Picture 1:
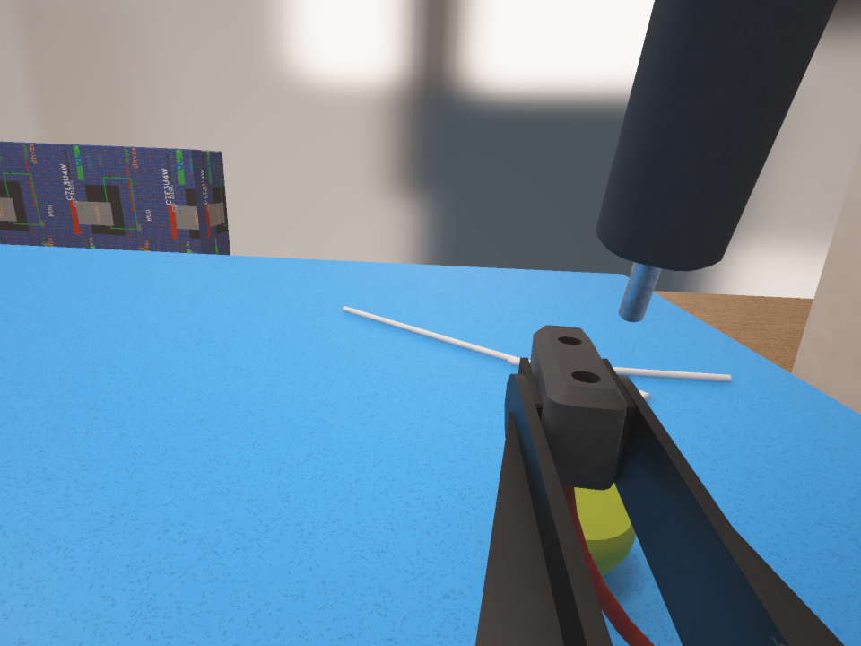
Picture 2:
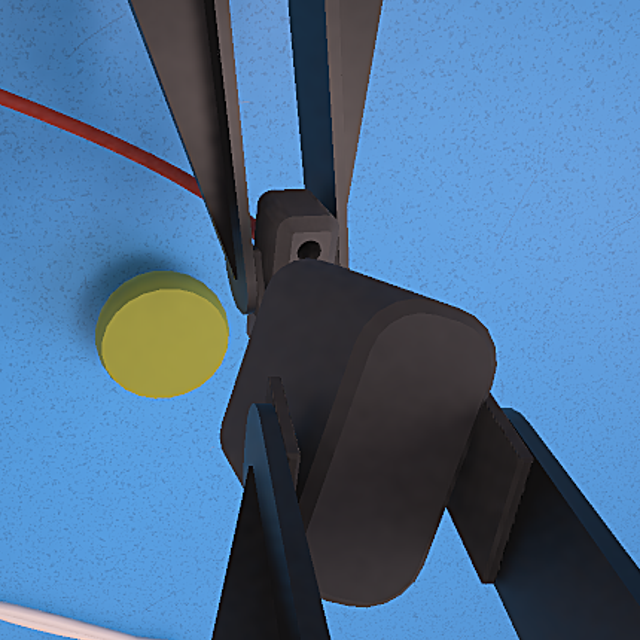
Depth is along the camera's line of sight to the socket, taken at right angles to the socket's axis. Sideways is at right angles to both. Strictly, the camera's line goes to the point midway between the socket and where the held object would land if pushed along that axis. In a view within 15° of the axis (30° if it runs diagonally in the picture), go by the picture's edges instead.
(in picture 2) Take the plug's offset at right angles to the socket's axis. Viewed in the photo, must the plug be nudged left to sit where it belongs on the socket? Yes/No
No
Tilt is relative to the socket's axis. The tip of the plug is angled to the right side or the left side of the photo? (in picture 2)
It is angled to the left side.
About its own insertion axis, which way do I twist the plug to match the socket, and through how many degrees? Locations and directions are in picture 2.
Counterclockwise, through 18 degrees.
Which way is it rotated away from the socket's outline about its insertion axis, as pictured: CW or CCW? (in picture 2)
CW
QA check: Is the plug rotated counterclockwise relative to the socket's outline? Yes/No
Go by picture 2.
No
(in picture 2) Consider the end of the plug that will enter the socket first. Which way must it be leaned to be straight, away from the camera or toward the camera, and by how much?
Toward the camera, 17°
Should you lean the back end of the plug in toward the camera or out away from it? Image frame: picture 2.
away
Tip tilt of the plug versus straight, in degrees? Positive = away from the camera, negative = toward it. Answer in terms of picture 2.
+17°
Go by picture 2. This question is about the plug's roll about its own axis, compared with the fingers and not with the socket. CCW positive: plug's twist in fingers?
-16°
